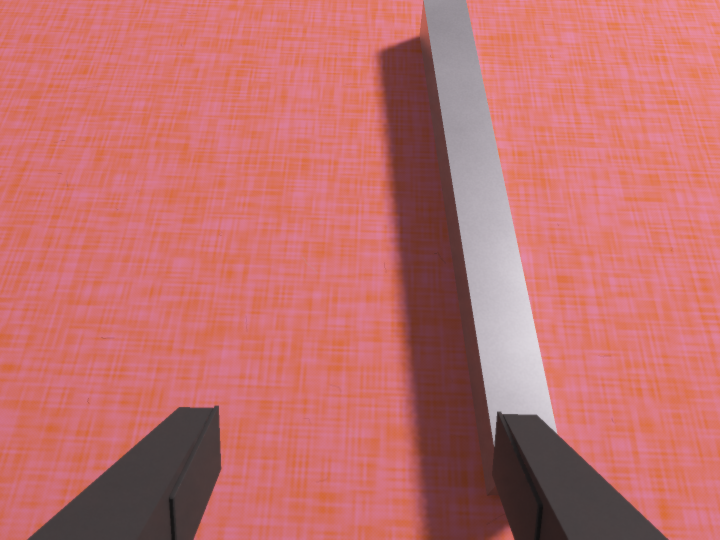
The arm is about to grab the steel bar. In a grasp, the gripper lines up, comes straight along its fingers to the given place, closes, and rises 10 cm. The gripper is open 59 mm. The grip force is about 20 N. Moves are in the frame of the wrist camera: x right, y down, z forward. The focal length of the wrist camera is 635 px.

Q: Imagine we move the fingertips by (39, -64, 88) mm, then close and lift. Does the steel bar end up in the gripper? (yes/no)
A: yes

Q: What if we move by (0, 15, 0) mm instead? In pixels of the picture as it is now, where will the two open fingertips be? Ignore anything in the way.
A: (220, 508) and (494, 514)
